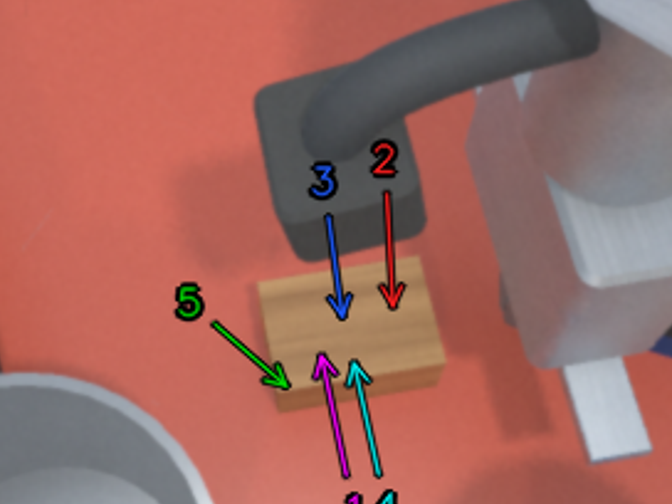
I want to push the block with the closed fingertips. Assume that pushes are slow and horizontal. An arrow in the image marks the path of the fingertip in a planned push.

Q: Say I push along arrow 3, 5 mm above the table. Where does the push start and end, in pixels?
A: From (328, 216) to (342, 316)

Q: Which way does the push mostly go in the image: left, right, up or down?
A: down

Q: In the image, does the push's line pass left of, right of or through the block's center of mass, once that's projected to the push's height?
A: Through it

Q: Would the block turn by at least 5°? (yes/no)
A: no
